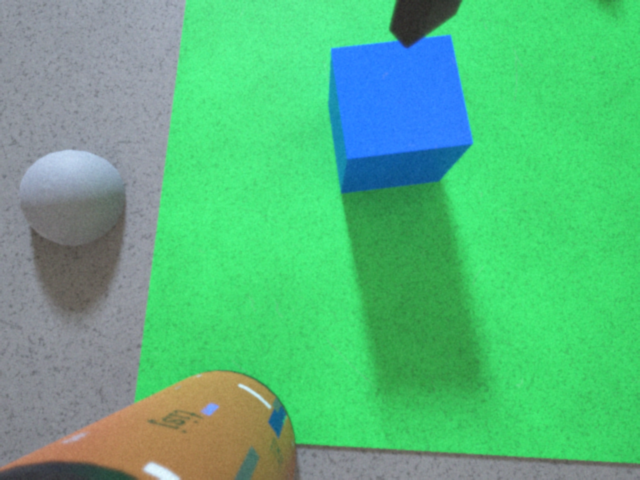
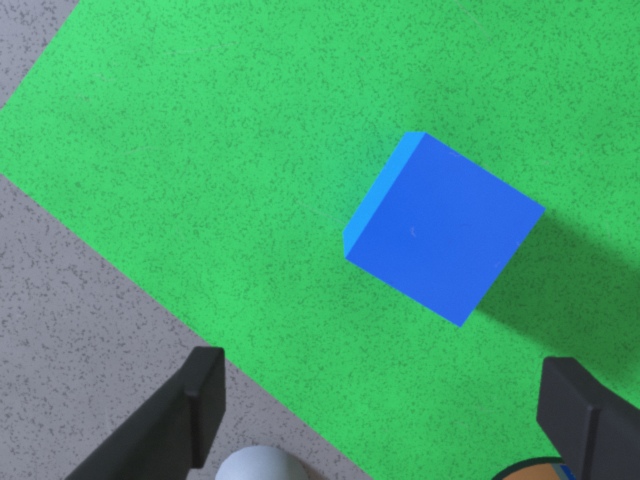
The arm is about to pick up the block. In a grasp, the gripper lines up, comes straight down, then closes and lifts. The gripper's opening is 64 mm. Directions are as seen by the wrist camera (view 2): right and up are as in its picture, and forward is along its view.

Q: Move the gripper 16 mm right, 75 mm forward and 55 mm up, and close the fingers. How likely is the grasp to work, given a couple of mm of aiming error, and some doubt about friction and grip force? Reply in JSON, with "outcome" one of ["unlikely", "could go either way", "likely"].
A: {"outcome": "unlikely"}
